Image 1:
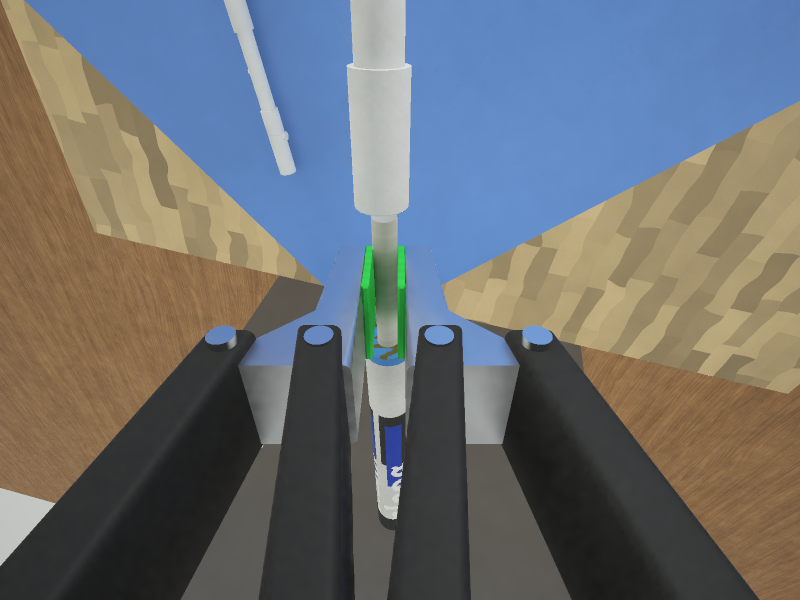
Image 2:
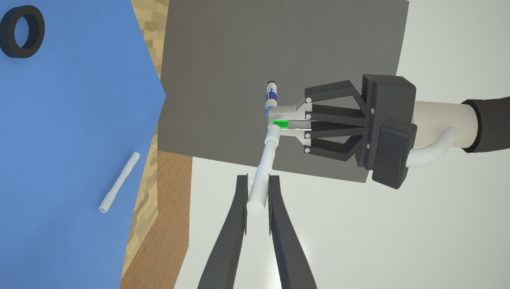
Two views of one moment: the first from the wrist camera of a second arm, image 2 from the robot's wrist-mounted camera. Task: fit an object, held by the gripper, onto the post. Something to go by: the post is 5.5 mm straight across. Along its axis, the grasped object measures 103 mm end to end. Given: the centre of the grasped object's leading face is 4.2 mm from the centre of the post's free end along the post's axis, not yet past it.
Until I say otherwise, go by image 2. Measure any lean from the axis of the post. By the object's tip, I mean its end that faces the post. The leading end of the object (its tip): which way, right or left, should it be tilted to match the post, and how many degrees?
Left, 6°

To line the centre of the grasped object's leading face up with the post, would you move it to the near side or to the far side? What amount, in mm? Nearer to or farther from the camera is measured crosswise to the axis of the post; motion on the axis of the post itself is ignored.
Near side, 0.1 mm

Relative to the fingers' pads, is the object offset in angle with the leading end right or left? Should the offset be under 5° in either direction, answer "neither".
Right

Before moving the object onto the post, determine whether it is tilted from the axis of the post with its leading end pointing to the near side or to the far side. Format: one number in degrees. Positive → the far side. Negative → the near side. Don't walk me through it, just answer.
1

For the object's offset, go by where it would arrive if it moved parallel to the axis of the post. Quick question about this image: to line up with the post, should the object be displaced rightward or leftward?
It should be displaced leftward.
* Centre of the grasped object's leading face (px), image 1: (381, 205)
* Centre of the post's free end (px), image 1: (384, 215)
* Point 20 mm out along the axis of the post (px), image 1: (380, 116)
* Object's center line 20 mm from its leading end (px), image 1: (379, 94)
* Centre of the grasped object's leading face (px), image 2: (274, 130)
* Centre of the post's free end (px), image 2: (270, 127)
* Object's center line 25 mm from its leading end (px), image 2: (271, 143)
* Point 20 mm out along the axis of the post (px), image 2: (270, 138)
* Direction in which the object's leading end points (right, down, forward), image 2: [0.16, -0.45, 0.88]
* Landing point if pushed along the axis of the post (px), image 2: (274, 128)
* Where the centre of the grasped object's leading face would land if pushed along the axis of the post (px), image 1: (382, 224)
